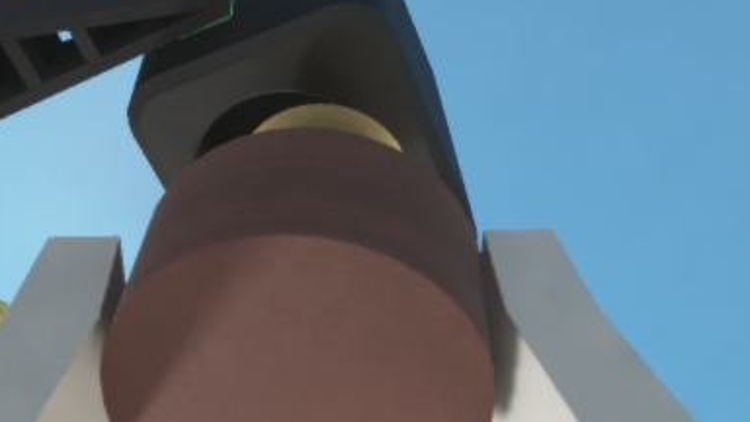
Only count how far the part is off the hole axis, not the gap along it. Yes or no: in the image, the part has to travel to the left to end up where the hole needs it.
Yes
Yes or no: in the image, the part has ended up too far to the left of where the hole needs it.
No
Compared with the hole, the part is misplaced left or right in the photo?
Right
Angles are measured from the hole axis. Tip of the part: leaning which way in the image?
Right
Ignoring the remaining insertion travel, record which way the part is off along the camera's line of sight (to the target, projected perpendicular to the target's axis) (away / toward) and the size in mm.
Toward, 4.5 mm
